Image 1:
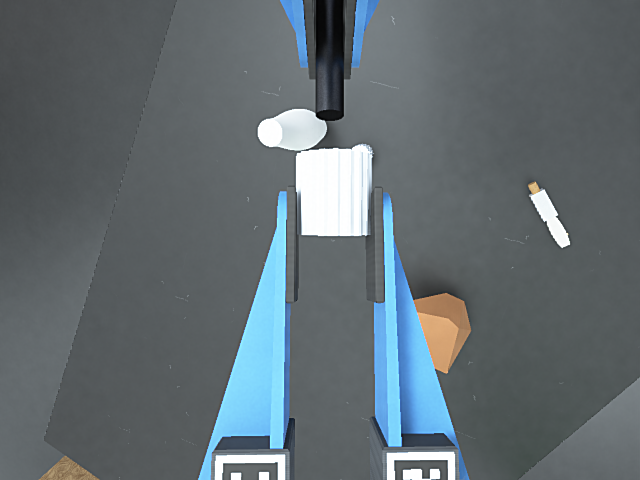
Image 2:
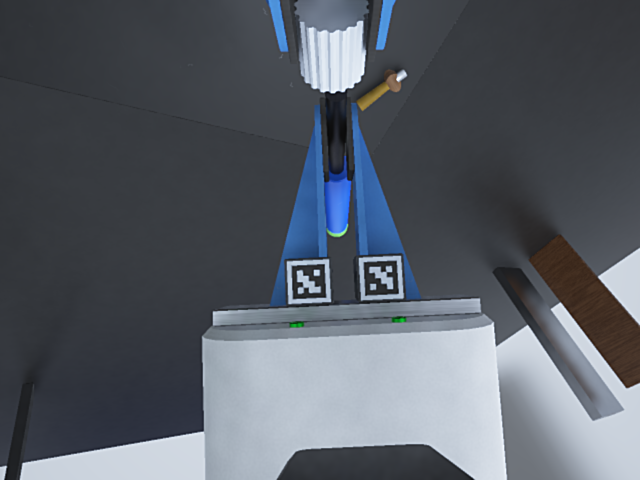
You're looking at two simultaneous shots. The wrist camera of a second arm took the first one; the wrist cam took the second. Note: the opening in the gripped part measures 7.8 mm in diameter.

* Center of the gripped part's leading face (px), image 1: (333, 156)
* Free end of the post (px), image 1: (329, 115)
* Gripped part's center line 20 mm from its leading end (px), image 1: (333, 232)
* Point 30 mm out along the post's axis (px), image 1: (329, 229)
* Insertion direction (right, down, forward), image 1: [0.00, -1.00, 0.09]
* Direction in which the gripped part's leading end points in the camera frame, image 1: [0.01, -1.00, -0.04]
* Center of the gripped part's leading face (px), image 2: (332, 68)
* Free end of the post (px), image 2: (336, 92)
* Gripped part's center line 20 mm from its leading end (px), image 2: (331, 7)
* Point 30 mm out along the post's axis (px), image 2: (335, 19)
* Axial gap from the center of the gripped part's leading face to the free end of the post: 0.0106 m
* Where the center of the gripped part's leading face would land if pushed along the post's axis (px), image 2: (332, 90)
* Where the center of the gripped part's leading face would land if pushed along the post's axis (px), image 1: (333, 116)

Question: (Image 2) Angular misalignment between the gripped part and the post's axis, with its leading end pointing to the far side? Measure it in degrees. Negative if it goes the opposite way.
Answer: -7

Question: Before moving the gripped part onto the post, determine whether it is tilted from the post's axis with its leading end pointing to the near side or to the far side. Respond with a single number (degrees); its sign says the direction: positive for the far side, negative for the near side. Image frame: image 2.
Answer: -7

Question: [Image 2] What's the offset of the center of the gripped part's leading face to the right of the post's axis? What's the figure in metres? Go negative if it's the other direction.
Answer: -0.0011

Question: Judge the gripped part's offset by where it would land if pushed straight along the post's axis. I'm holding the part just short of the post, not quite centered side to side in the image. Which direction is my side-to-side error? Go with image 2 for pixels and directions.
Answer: Leftward.

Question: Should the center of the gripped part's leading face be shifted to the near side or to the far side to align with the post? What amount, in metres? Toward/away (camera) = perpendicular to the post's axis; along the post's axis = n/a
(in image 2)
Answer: Near side, 0.0009 m
